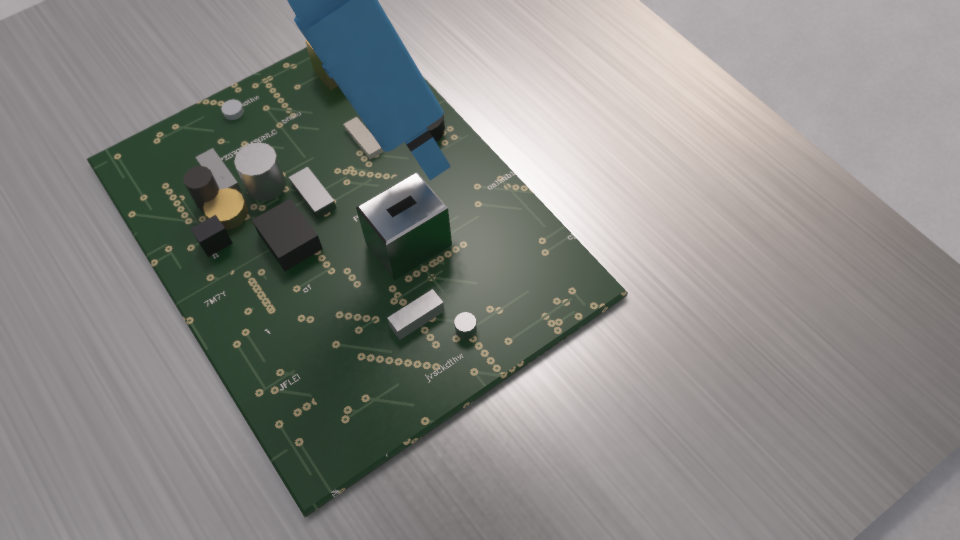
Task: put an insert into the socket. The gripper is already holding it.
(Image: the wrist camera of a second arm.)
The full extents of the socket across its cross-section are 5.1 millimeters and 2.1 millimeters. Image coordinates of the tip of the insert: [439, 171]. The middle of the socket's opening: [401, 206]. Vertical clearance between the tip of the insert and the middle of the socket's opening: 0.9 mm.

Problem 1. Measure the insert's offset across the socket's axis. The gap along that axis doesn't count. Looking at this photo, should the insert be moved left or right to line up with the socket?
It should be moved left.
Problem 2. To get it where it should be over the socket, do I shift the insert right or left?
left
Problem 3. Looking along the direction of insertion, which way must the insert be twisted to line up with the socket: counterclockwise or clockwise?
counterclockwise
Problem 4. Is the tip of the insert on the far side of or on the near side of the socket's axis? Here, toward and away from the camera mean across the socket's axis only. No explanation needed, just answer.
Far side
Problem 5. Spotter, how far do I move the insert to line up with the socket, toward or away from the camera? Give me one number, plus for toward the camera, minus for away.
+6 mm
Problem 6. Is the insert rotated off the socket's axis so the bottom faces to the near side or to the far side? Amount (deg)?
Near side, 13 degrees
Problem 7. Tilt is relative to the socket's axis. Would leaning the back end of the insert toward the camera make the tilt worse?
No
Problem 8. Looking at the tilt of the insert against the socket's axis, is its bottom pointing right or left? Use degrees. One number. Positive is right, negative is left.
+20
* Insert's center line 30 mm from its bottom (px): [353, 37]
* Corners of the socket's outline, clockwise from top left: [386, 209], [410, 195], [417, 203], [392, 217]
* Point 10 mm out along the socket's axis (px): [394, 171]
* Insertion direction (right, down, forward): [0.03, 0.51, 0.86]
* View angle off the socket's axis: 36 degrees
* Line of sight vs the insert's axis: 53 degrees
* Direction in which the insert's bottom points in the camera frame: [0.40, 0.60, 0.69]
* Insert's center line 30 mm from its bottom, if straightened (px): [424, 46]
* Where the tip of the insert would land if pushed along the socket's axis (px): [439, 174]
